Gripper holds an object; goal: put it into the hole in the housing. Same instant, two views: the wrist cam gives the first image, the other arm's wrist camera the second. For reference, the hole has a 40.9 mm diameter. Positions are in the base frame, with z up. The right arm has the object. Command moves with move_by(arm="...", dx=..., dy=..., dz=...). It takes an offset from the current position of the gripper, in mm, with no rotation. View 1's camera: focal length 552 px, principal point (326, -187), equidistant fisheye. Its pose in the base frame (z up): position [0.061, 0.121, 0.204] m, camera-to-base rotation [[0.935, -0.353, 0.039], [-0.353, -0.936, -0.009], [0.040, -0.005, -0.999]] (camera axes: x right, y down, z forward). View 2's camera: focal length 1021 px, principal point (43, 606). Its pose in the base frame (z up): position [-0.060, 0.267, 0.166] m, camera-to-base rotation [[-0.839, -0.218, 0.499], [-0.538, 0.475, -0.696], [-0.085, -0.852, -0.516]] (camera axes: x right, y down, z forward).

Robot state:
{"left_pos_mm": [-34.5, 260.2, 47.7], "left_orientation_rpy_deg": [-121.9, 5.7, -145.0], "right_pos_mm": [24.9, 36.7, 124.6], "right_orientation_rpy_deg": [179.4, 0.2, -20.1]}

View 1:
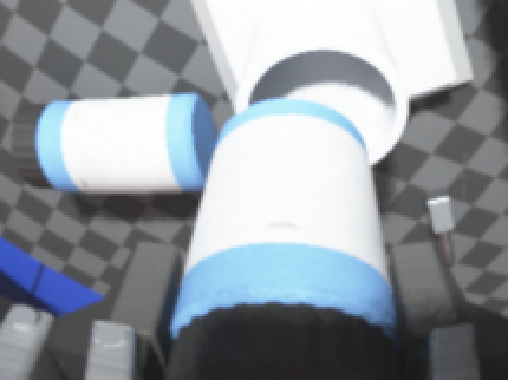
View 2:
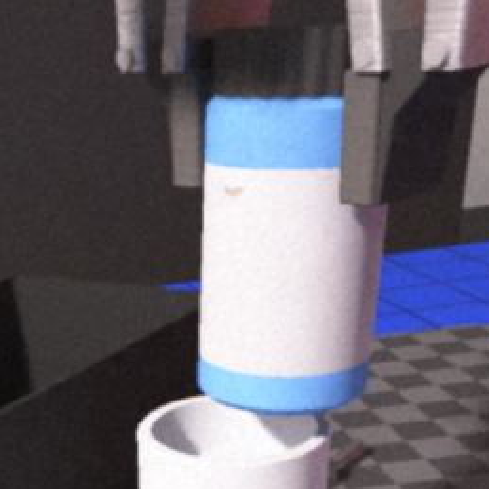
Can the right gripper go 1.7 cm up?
move_by(arm="right", dx=0.0, dy=0.0, dz=17.0)
